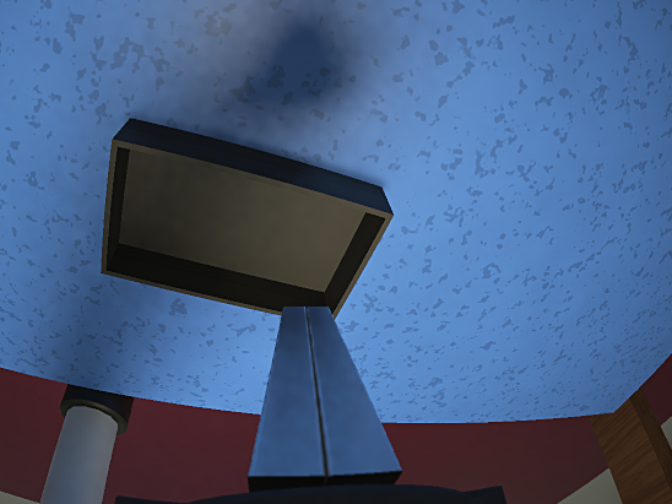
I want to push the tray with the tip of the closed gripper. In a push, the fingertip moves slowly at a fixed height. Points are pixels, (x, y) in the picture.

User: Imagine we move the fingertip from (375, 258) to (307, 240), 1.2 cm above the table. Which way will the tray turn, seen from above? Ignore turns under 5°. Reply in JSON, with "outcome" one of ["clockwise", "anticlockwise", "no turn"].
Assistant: {"outcome": "no turn"}

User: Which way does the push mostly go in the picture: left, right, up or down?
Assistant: left
